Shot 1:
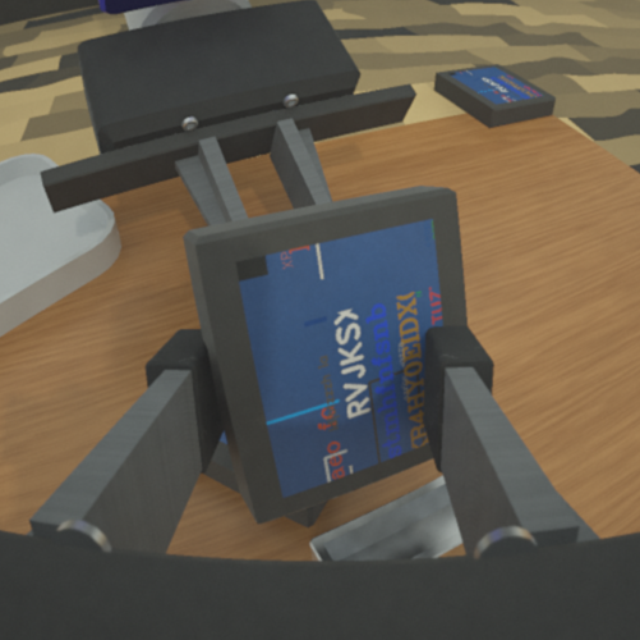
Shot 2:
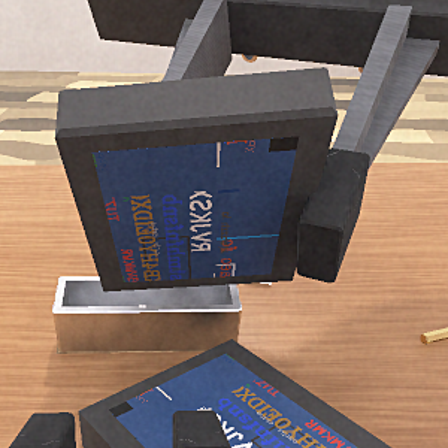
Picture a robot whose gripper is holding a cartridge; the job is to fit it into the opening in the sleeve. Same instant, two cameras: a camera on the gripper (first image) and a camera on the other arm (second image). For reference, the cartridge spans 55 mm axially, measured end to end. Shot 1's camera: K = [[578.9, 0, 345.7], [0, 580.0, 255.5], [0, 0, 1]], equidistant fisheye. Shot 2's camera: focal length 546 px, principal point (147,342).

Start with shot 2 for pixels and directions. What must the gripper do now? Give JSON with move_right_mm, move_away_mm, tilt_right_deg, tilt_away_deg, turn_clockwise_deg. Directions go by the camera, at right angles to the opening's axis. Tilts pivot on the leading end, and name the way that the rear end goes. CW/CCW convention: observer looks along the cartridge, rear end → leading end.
{"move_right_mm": -13.6, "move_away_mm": 9.2, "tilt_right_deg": 4, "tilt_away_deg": 21, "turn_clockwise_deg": -1}
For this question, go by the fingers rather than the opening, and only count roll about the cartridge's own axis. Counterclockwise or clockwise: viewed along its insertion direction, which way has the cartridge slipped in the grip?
It has slipped counterclockwise in the grip.
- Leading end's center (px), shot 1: (361,472)
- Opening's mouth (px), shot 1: (435,516)
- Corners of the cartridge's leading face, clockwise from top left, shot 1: (247,498), (442,427), (467,443), (262,523)
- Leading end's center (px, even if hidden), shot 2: (195,269)
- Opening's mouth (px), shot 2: (146,292)
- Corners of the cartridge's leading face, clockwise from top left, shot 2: (108,259), (282,248), (287,279), (108,290)
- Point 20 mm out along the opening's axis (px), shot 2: (145,234)
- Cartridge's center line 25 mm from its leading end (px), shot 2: (194,208)
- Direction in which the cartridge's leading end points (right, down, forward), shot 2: [0.09, 0.43, 0.90]
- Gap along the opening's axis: 15.1 mm
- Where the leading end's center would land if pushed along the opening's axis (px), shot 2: (193,312)
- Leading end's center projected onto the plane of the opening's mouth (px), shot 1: (362,510)
